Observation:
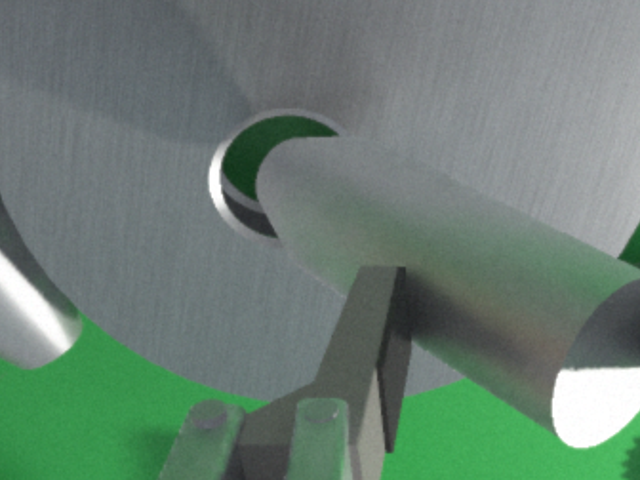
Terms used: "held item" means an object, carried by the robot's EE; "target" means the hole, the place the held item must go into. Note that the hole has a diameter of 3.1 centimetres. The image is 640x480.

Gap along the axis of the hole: 12.9 mm

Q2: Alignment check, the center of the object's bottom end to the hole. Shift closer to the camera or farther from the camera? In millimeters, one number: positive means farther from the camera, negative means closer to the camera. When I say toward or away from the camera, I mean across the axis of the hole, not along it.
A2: +6.6
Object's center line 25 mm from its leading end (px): (365, 220)
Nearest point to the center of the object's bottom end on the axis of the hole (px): (295, 207)
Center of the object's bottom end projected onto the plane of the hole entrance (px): (287, 154)

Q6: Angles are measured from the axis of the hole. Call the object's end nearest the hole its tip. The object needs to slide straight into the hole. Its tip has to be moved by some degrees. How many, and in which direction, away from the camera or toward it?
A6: 3 degrees, away from the camera.

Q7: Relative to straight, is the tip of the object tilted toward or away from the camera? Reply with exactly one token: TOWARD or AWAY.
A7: TOWARD
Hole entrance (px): (290, 181)

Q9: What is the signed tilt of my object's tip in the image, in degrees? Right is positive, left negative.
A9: -29°

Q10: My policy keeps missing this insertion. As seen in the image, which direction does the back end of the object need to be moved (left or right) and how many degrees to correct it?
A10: Left, 29 degrees
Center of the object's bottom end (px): (293, 179)
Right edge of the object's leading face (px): (327, 163)
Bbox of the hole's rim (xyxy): [219, 117, 358, 241]
